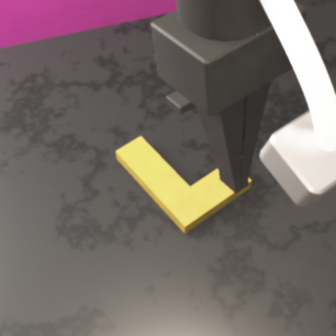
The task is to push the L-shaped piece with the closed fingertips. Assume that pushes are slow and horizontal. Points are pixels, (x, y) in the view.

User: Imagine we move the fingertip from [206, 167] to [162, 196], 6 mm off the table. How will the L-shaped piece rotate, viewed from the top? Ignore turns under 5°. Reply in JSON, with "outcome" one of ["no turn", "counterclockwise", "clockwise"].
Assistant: {"outcome": "no turn"}
